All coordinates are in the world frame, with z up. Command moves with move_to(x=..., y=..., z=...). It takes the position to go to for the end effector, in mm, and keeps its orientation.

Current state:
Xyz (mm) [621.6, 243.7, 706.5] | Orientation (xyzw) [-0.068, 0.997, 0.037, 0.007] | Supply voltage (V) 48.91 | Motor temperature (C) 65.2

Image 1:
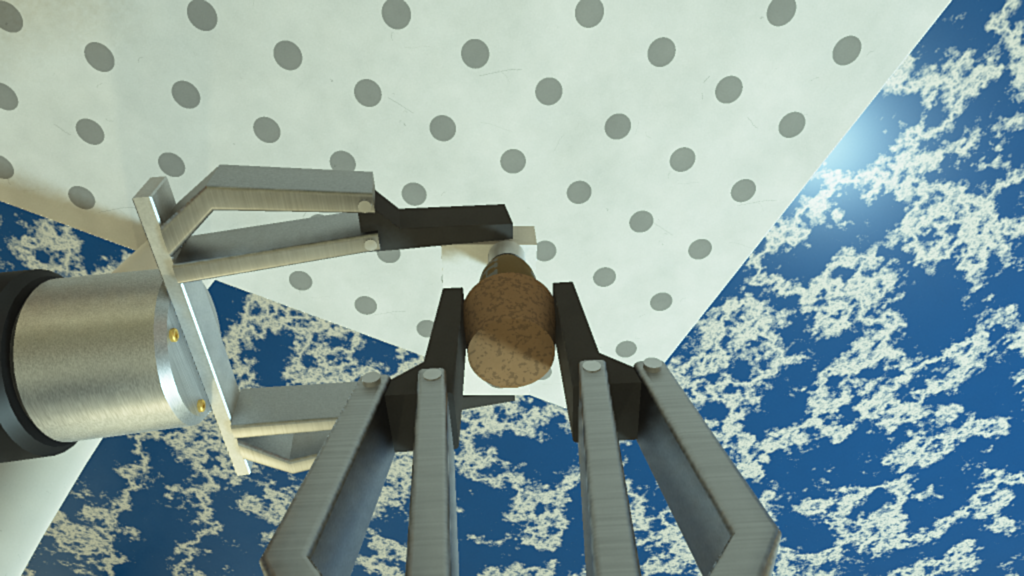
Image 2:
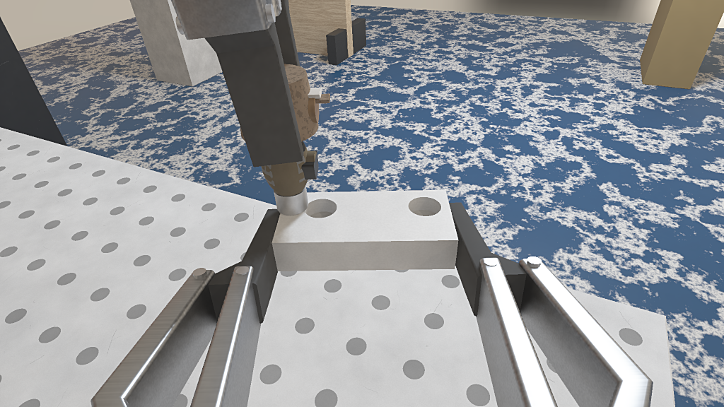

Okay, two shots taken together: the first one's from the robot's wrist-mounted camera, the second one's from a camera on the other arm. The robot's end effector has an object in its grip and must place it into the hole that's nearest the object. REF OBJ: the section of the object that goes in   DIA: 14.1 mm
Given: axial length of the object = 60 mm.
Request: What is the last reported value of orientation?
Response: [-0.068, 0.997, 0.037, 0.007]

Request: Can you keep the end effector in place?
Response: move_to(x=621.6, y=243.7, z=706.5)
